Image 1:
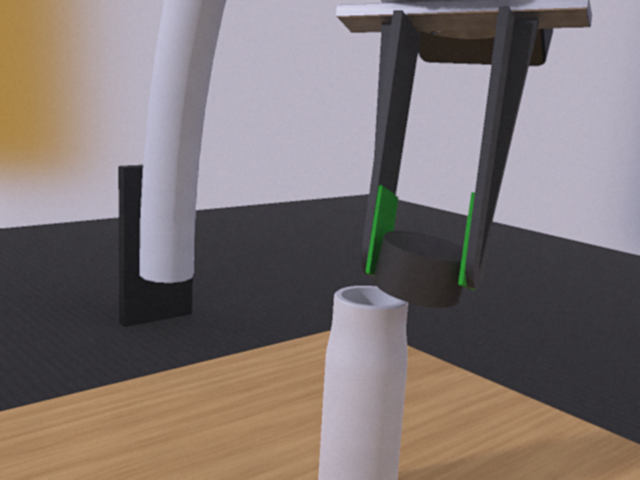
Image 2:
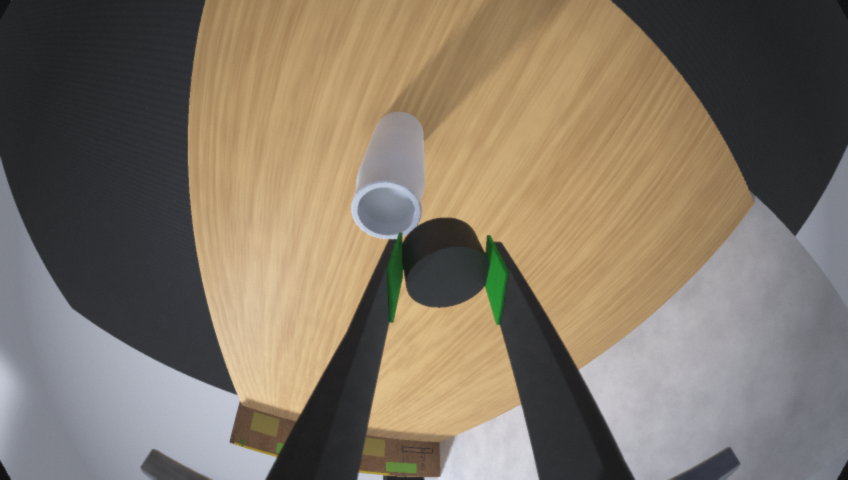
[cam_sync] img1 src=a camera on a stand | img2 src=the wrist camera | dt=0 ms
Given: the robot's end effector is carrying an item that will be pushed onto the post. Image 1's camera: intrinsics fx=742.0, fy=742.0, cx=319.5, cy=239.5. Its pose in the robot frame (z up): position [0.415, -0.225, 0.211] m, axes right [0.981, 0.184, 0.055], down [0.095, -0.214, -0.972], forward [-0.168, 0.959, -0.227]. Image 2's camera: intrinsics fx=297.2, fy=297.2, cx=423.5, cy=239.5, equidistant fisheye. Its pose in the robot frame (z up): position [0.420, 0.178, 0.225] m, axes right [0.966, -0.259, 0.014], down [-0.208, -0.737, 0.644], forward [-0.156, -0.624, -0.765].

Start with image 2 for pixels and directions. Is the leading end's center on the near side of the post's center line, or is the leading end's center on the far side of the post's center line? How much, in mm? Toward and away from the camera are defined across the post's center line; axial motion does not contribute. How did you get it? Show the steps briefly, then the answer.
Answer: Image 2: leading end at (439, 249), post at (386, 212)
Image 1: leading end at (416, 290), post at (371, 296)
Let g be the gap along the axis, d the offset away from image 2's camera, and s the offset to the right in image 2
s ≈ 26.0 mm
In image 2 it looks 13.4 mm out along the axis: 0.58 g + 0.81 d - 0.13 s = 13.4
In image 1 it looks 4.1 mm out along the axis: 0.96 g - 0.27 d - 0.12 s = 4.1
Solving: g = 11.1 mm, d = 12.8 mm
Final answer: Far side, 12.8 mm
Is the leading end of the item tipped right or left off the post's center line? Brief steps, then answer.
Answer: Leading end at (439, 249)
20 mm back along its center line: (449, 279)
If it were straight, that would be at (442, 280)
The difference has a component of 7.0 px right
At about 2.31 px/mm, that's 7.0 / 2.31 = 3.0 mm
Its rear end leans asin(3.0 / 20) = 9° that way, so its leading end points left
Final answer: Left
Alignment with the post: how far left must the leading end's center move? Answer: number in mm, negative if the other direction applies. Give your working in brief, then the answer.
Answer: Leading end at (439, 249), post at (386, 212)
Gap along the axis ≈ 11.1 mm
Pushed straight on, it lands at (438, 234)
Its miss has a component of 53.0 px right
Scale that way ≈ 2.04 px/mm
Offset = 53.0 / 2.04 = 26.0 mm
Final answer: 26.0
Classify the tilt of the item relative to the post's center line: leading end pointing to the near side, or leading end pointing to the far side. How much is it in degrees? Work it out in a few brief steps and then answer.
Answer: Leading end at (439, 249)
20 mm back along its center line: (449, 279)
If it were straight, that would be at (442, 280)
The difference has a component of 0.6 px to the near side
At about 1.58 px/mm, that's 0.6 / 1.58 = 0.4 mm
Its rear end leans asin(0.4 / 20) = 1° that way, so its leading end points to the far side
Final answer: Far side, 1 degree
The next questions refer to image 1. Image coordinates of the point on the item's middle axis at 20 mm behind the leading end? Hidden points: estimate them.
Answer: (427, 246)
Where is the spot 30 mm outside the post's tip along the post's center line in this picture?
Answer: (375, 233)
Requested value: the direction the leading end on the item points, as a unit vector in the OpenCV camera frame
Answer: [-0.20, 0.94, 0.28]
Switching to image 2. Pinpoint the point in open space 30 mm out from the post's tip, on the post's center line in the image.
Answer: (379, 255)
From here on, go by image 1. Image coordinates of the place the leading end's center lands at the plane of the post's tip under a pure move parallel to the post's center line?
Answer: (413, 314)
